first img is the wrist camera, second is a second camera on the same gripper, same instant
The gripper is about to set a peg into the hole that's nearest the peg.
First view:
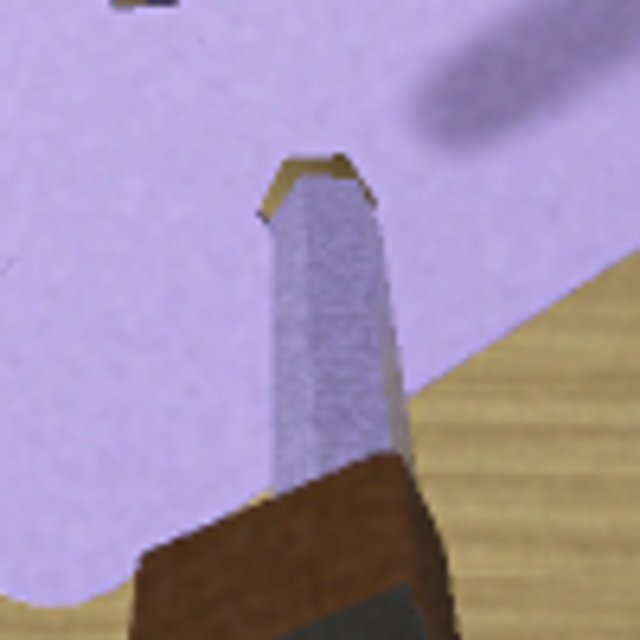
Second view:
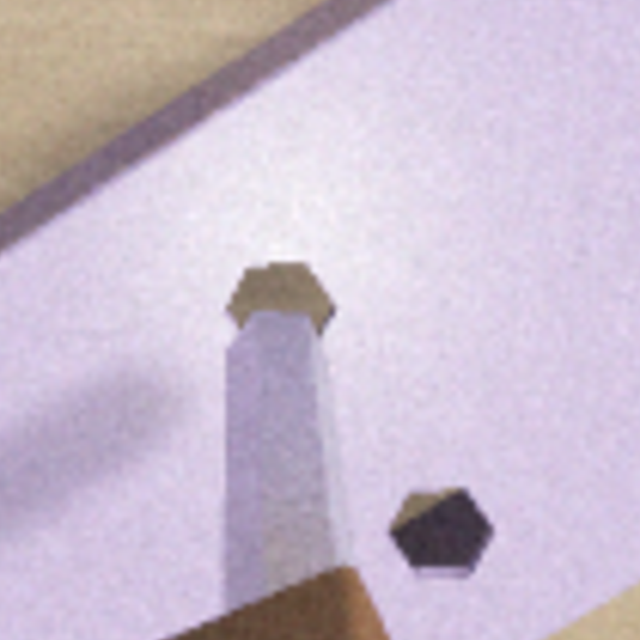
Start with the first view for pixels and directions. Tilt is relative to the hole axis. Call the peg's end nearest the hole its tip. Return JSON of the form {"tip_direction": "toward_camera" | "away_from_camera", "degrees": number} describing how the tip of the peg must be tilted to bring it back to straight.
{"tip_direction": "away_from_camera", "degrees": 3}
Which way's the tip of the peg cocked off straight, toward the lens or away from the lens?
Toward
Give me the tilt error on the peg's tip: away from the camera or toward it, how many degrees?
Toward the camera, 3°
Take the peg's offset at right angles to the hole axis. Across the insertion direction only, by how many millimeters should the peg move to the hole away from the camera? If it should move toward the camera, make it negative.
+1 mm
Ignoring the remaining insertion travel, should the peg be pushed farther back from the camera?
Yes.
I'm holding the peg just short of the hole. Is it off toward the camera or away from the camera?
It's off toward the camera.
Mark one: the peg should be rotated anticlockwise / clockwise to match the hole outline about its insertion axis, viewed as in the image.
anticlockwise
